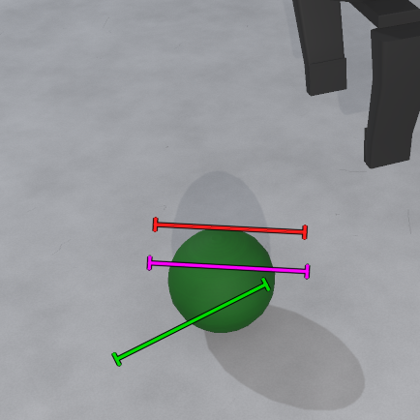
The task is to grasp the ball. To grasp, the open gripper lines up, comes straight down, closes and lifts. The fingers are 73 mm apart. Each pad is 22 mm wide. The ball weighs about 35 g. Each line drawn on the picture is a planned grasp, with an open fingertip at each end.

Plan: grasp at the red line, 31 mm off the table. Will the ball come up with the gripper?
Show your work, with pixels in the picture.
Open fingertips: (155, 224) and (304, 232)
Way in: clear.
The fingers overlap it by 8 mm from their tips.
They meet a corner or a slope.
That's too steep for friction to hold.
Answer: No.
